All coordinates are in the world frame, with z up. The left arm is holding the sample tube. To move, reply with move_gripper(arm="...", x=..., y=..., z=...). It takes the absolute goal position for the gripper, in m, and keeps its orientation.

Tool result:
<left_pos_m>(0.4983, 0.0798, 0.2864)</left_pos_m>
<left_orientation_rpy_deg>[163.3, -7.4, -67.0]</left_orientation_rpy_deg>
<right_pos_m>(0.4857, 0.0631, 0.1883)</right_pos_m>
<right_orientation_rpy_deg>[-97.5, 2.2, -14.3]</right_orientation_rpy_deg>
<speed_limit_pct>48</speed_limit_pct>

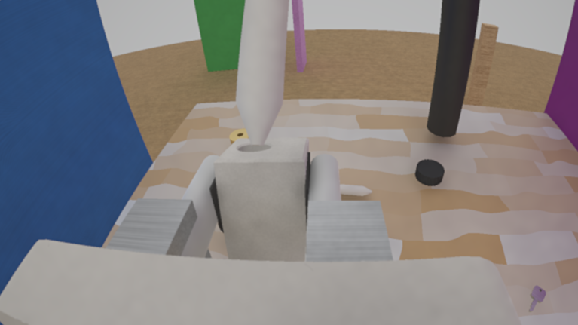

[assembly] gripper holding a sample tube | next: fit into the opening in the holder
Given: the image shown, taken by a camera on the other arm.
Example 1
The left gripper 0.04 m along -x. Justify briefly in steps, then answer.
Now at (0.4983, 0.0798, 0.2864)
Move by (-0.0400, 0.0000, 0.0000)
x: 0.4983 - 0.0400 = 0.4583
y: 0.0798 + 0.0000 = 0.0798
z: 0.2864 + 0.0000 = 0.2864
Answer: move_gripper(arm="left", x=0.4583, y=0.0798, z=0.2864)
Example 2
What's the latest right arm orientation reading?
[-97.5, 2.2, -14.3]
